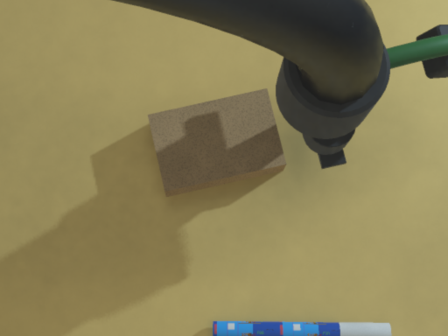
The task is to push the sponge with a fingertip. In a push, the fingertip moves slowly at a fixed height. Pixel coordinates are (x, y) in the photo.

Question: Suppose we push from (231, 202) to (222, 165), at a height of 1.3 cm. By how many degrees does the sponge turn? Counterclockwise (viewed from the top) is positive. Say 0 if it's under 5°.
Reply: 0
